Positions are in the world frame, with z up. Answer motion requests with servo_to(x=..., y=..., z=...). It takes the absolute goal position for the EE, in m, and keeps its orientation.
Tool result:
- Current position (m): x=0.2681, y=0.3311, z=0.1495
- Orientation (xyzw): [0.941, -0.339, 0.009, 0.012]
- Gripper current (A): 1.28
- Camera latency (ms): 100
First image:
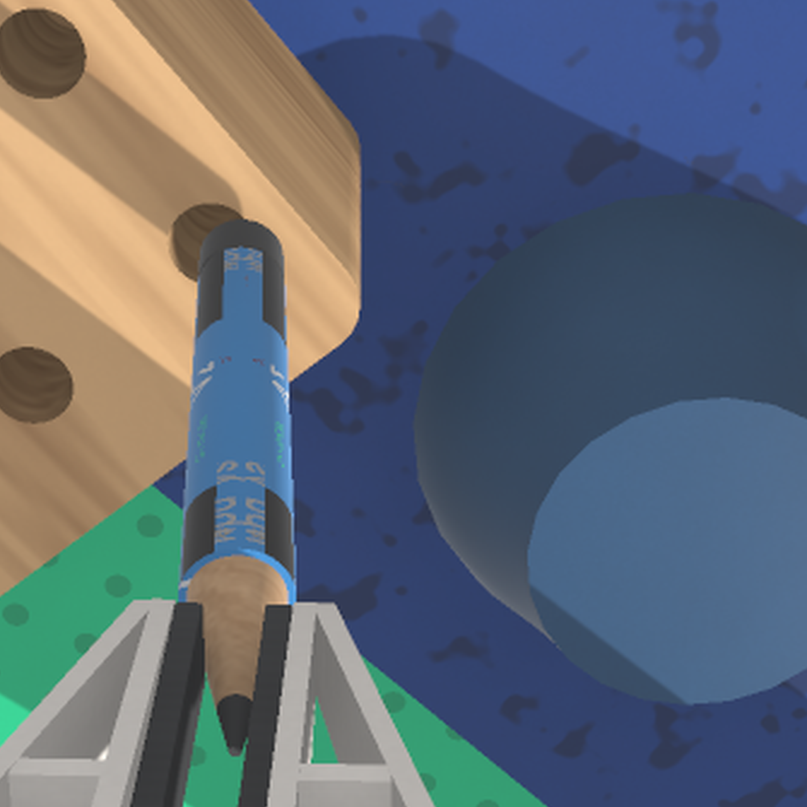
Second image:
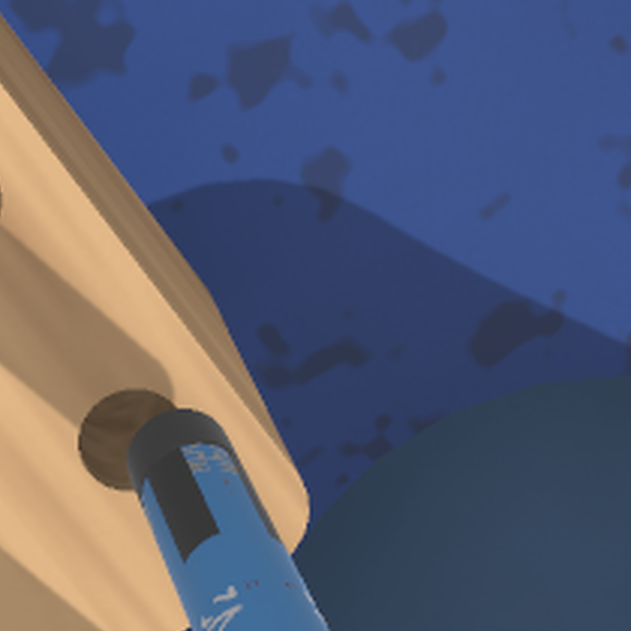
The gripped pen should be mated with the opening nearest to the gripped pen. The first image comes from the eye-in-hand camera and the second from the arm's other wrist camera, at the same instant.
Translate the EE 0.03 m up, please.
servo_to(x=0.2681, y=0.3311, z=0.1795)
